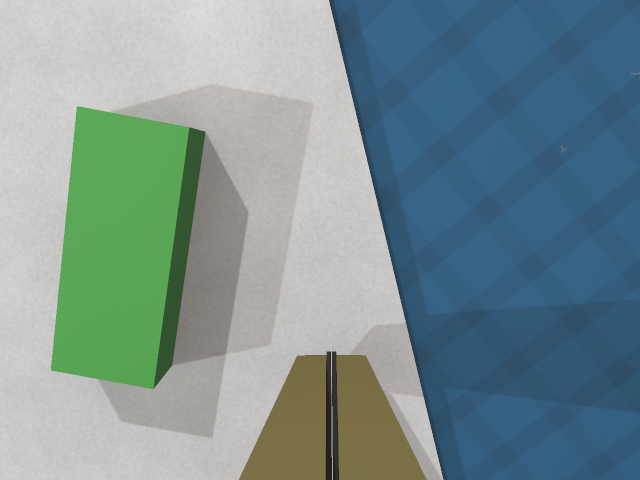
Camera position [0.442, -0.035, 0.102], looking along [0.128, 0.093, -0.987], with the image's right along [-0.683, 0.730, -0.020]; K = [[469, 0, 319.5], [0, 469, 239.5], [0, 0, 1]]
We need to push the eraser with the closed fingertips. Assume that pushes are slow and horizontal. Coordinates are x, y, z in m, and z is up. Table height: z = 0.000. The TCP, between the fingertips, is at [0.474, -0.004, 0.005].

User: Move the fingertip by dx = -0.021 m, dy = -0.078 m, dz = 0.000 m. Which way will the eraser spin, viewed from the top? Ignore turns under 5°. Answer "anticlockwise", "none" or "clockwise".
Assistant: anticlockwise
